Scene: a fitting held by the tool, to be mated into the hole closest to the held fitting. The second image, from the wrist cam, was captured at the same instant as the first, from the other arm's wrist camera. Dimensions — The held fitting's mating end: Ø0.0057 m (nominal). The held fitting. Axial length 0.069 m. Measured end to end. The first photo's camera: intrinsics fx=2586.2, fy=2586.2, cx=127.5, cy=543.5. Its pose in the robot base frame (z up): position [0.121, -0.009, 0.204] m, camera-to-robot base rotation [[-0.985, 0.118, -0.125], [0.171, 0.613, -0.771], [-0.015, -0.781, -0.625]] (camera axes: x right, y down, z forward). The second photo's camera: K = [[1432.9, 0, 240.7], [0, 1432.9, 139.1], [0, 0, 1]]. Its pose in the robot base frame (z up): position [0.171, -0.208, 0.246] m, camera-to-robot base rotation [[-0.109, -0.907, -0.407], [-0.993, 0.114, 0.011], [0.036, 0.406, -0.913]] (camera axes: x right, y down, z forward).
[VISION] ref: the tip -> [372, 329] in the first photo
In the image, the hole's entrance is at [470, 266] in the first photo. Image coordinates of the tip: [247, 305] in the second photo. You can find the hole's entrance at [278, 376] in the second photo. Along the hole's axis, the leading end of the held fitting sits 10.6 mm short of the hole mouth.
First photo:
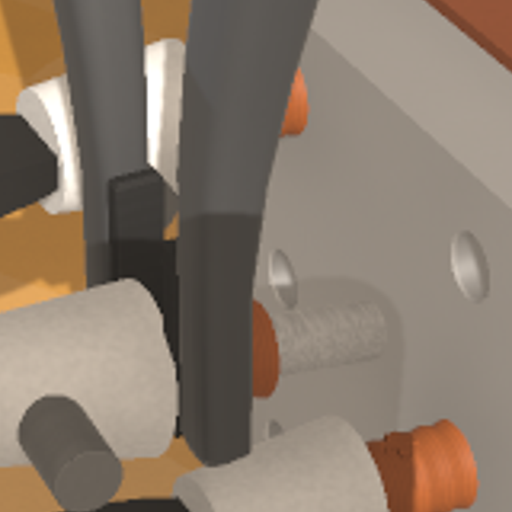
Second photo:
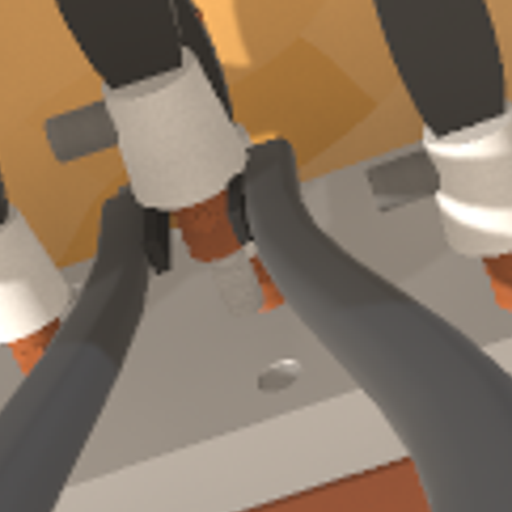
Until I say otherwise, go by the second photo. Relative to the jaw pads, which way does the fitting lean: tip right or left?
Left
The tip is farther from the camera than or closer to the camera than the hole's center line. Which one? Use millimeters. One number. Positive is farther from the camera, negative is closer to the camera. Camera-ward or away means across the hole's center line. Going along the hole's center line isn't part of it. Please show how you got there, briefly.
The second photo: tip at [247, 305], hole at [278, 376]
The first photo: tip at [372, 329], hole at [470, 266]
Let g be the gap along the axis, d the offset away from the second photo's camera, and s the offset to the right in the second photo
s ≈ -0.1 mm
In the second photo it looks 11.0 mm out along the axis: 0.85 g + 0.53 d = 11.0
In the first photo it looks 3.3 mm across the axis (down is positive): 0.89 d - 0.46 s = 3.3
Solving: g = 10.7 mm, d = 3.7 mm
Answer: 3.7
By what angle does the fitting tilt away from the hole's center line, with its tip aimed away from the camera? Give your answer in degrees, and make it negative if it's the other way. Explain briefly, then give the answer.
If it were straight, the fitting would be seen about 61° from end-on
It's seen about 55° from end-on
Its tail end leans 61 - 55 = 6° closer to the camera, so its tip points farther from the camera
Answer: 6
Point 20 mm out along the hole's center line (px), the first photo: [280, 317]
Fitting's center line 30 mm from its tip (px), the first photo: [76, 378]
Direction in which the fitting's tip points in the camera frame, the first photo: [0.92, -0.18, 0.36]
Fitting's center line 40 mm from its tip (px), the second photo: [147, 72]
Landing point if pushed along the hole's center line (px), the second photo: [272, 363]
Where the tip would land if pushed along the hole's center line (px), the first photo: [471, 302]
